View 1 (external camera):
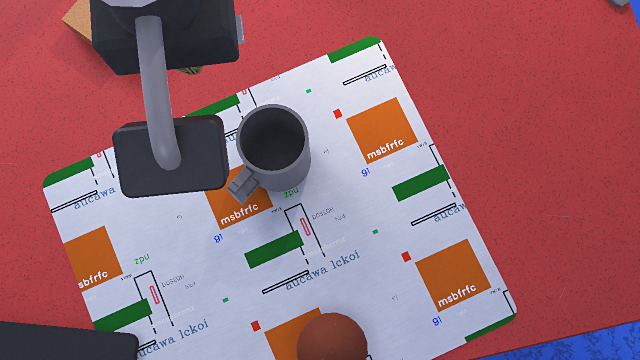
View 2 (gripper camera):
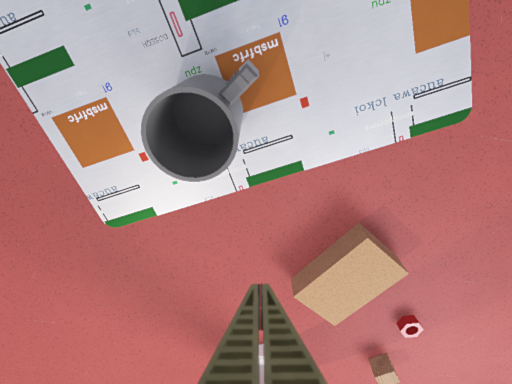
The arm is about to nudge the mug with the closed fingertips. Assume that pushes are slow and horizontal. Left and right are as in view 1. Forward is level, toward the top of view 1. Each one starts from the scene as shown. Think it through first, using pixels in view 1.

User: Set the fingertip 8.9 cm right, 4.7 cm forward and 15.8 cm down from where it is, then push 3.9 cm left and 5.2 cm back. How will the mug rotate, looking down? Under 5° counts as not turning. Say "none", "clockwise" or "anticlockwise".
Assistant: Center of mass: (271, 156)
Path: (314, 82) to (275, 132)
Looking along the push, its line passes 1.0 cm right of the center of mass.
Pushing on the right turns it counterclockwise.
Answer: anticlockwise

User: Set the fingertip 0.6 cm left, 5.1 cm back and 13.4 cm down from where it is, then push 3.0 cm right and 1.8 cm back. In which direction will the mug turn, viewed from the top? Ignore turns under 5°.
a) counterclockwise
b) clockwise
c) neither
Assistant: Center of mass: (271, 156)
Path: (213, 173) to (245, 191)
Looking along the push, its line passes 4.8 cm right of the center of mass.
Pushing on the right turns it counterclockwise.
Answer: a
